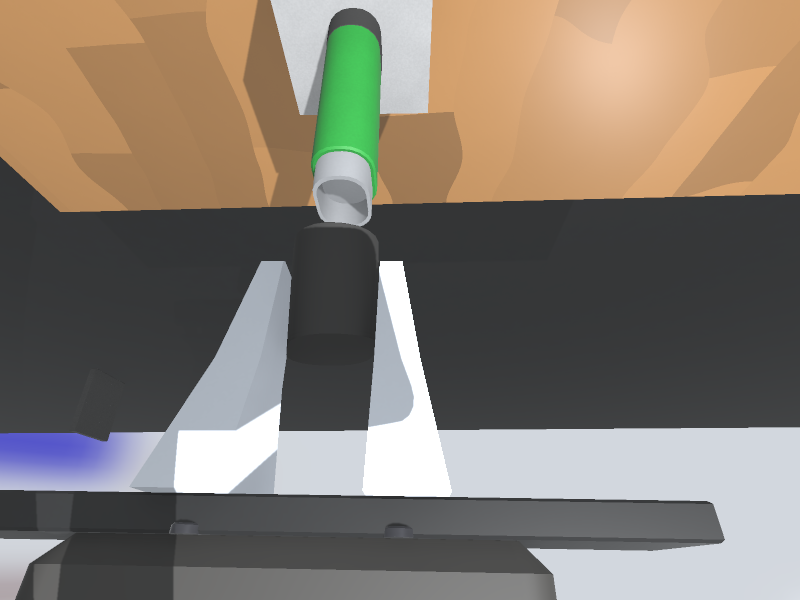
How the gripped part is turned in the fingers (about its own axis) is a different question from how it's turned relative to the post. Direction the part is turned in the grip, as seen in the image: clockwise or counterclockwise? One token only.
clockwise
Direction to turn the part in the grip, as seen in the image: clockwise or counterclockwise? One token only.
counterclockwise
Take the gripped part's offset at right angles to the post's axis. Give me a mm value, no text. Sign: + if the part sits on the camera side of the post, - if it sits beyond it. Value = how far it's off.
9.1
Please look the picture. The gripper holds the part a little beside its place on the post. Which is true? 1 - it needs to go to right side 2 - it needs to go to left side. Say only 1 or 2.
1
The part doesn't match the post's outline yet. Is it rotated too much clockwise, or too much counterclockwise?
It's rotated too much clockwise.
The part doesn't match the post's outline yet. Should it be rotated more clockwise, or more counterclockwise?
It should be rotated more counterclockwise.
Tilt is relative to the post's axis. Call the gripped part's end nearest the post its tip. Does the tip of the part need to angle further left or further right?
Further right
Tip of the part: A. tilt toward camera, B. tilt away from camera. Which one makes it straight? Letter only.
B
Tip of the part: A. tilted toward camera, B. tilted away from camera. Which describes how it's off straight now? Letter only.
A
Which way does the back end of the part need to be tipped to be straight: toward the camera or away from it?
The back end needs to be tipped toward the camera.
